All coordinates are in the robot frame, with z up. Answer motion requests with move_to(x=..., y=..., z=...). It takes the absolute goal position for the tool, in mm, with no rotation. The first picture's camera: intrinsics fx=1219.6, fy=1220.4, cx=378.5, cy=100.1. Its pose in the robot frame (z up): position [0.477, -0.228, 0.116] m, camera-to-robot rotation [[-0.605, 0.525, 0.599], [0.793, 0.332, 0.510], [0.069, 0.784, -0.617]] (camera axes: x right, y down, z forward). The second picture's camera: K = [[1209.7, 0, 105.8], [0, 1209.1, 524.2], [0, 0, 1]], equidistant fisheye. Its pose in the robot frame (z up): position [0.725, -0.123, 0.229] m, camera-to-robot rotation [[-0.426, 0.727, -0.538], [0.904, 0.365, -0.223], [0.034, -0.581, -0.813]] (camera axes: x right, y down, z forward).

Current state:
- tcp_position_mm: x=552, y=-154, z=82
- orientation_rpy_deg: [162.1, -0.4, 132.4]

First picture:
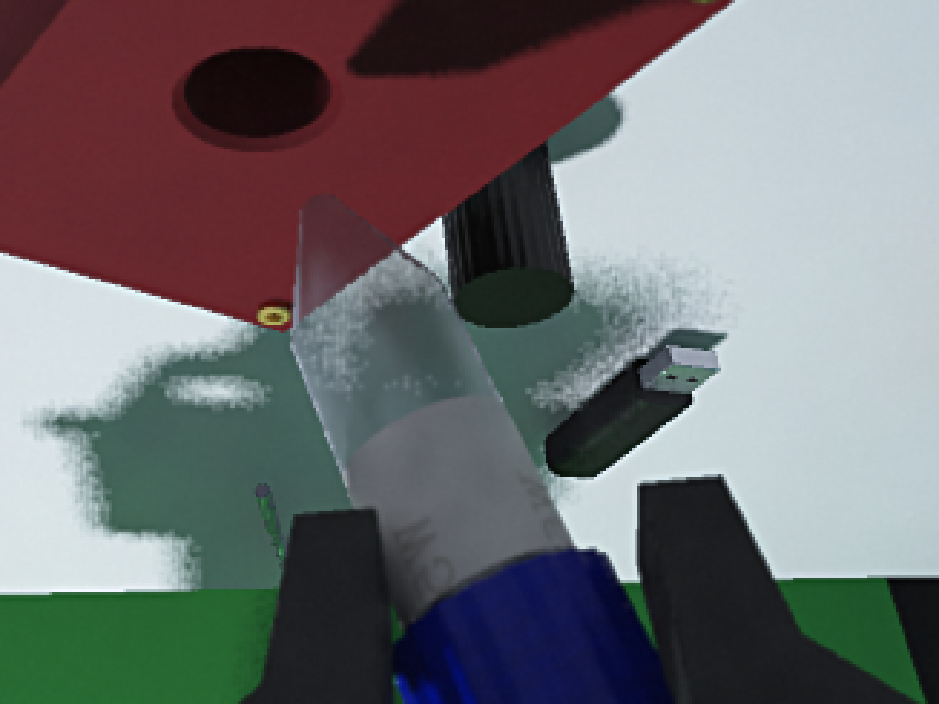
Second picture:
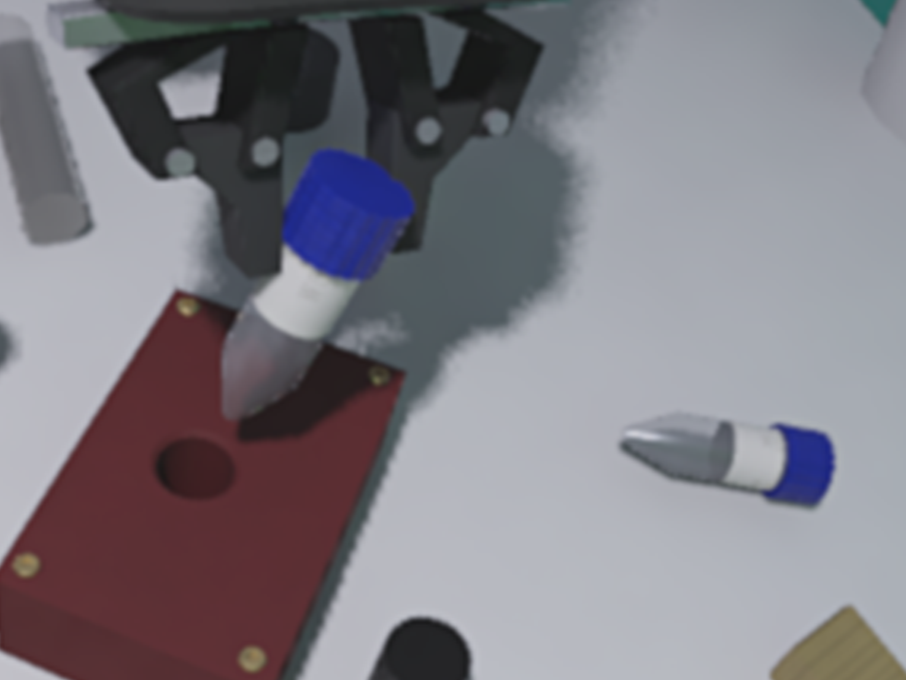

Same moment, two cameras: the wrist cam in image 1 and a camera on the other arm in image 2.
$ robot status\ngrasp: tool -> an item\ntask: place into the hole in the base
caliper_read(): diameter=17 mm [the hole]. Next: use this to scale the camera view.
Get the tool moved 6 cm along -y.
move_to(x=552, y=-214, z=82)
